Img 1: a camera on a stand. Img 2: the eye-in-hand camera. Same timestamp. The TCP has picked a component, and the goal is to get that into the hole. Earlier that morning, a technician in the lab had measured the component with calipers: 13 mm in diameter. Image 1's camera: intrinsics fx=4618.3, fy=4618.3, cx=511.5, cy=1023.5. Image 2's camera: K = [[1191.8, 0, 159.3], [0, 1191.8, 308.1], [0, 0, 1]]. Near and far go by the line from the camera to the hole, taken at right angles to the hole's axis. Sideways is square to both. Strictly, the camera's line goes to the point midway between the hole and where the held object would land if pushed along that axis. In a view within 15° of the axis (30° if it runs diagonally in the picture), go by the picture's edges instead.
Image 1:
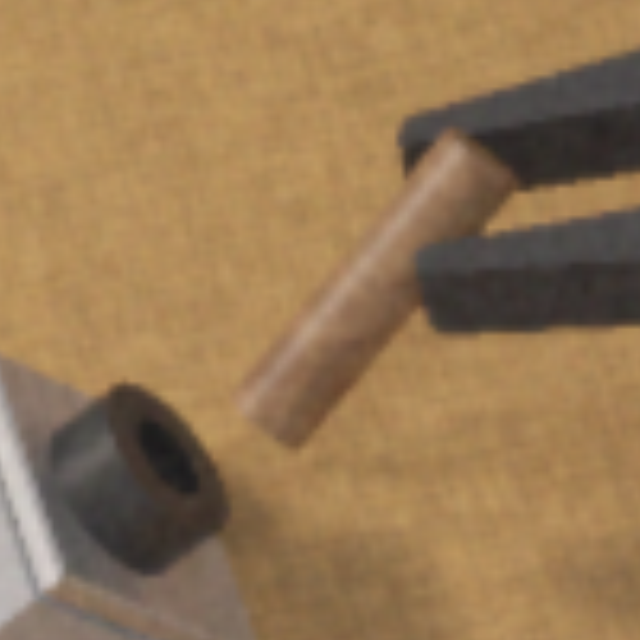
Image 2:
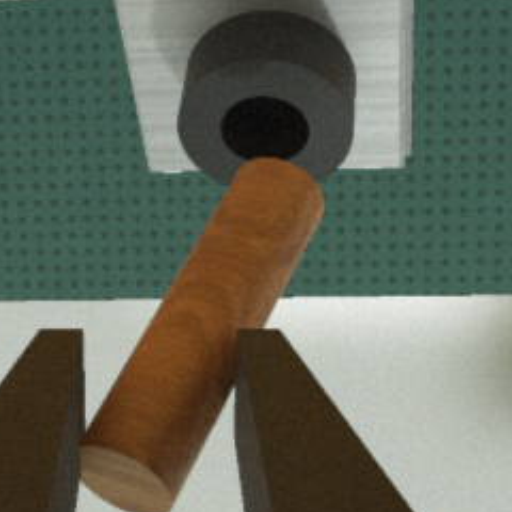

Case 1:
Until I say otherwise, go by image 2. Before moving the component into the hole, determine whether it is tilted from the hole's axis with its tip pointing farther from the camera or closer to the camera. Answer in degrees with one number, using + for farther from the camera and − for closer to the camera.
-2
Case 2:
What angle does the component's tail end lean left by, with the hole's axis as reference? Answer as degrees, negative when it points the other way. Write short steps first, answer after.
Tip at (279, 194)
30 mm back along its center line: (191, 355)
If it were straight, that would be at (262, 367)
The difference has a component of 72.4 px left
At about 8.2 px/mm, that's 72.4 / 8.2 = 8.8 mm
Its tail end leans asin(8.8 / 30) = 17° that way, so its tip points right
Final answer: 17
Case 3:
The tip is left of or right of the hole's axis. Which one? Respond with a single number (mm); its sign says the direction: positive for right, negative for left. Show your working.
Tip at (279, 194), hole at (264, 131)
Gap along the axis ≈ 16.0 mm
Pushed straight in, it lands at (287, 117)
Its miss has a component of 21.0 px right
Scale that way ≈ 6.83 px/mm
Offset = 21.0 / 6.83 = 3.1 mm
Final answer: 3.1
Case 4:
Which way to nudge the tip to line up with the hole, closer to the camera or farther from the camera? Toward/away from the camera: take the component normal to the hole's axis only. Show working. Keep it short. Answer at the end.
Image 2: tip at (279, 194), hole at (264, 131)
Image 1: tip at (265, 421), hole at (167, 457)
Let g be the gap along the axis, d the offset away from image 2's camera, and s the offset to the right in image 2
s ≈ 3.1 mm
In image 2 it looks 8.3 mm out along the axis: 0.66 g + 0.75 d - 0.01 s = 8.3
In image 1 it looks 14.4 mm out along the axis: 0.91 g - 0.29 d - 0.3 s = 14.4
Solving: g = 15.9 mm, d = -2.9 mm
Final answer: farther
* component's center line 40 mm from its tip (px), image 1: (441, 208)
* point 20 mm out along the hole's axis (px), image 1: (268, 381)
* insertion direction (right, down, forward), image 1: [-0.76, 0.49, 0.43]
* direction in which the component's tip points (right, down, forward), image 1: [-0.64, 0.72, 0.27]
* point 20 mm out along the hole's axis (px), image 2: (253, 228)
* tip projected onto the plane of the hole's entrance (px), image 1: (185, 481)
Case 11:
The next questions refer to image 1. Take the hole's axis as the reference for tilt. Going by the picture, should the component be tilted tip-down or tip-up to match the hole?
tip-up
